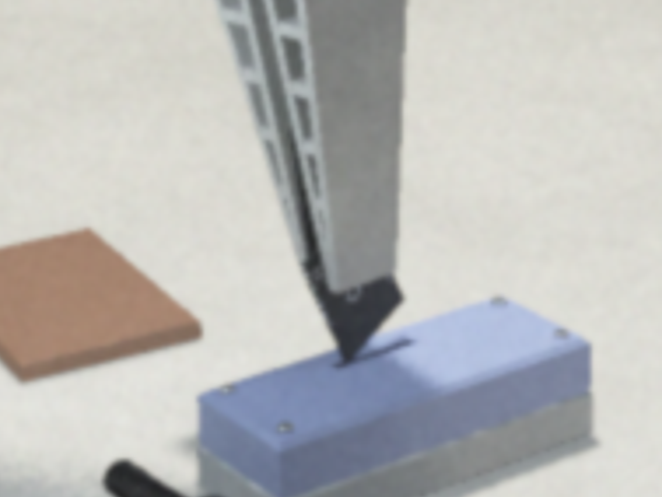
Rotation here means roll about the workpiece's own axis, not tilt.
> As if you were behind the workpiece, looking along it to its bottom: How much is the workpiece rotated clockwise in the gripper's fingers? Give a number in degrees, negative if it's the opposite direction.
-11
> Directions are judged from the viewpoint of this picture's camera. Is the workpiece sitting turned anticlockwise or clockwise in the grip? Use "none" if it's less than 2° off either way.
Anticlockwise
